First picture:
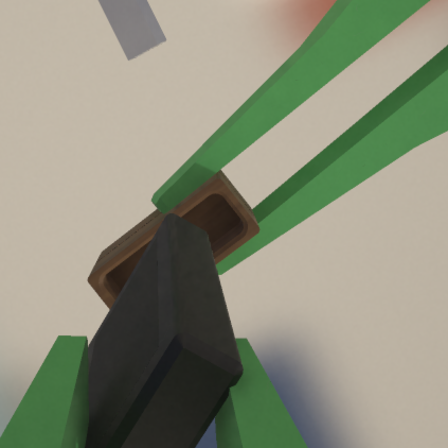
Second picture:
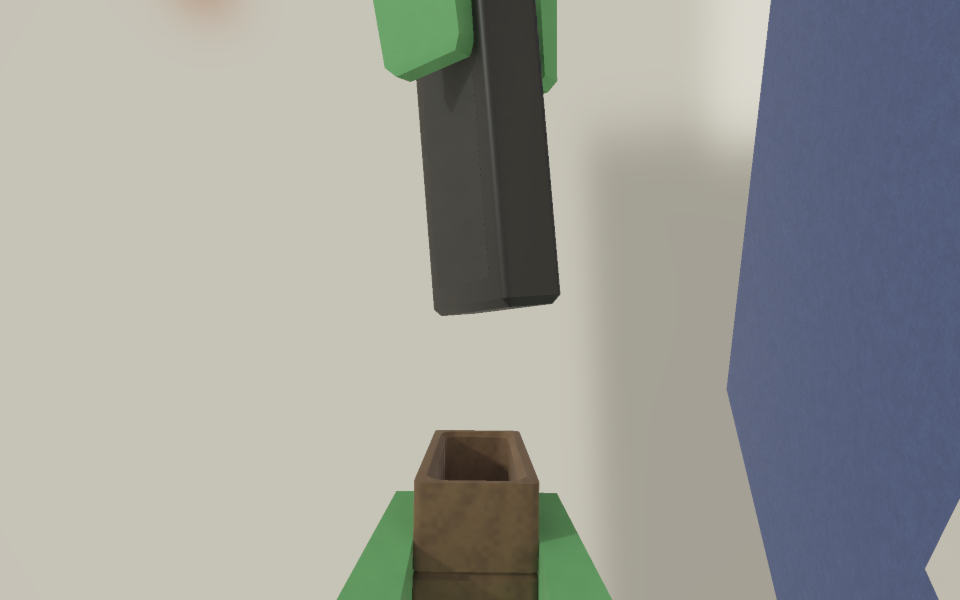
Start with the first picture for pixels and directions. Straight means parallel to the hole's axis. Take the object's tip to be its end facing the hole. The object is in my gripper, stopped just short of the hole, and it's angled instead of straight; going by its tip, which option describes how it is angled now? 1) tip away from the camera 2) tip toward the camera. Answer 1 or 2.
2
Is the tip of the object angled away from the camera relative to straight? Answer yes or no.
no
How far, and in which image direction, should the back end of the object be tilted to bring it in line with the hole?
4.2° to the left
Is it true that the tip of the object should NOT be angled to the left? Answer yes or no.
yes
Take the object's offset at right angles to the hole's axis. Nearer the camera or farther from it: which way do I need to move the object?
Nearer the camera.
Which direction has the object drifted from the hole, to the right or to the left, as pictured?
It has drifted to the left.
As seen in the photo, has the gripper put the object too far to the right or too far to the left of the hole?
It has put it too far to the left.
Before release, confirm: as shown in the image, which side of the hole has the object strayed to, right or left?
Left
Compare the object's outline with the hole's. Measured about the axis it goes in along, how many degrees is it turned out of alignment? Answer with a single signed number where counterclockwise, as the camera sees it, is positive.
+21.4 degrees
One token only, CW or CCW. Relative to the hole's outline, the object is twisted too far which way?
CCW
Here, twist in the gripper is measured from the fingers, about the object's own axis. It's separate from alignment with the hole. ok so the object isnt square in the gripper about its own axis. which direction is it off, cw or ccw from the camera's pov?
cw
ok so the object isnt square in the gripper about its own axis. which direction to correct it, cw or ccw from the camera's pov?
ccw
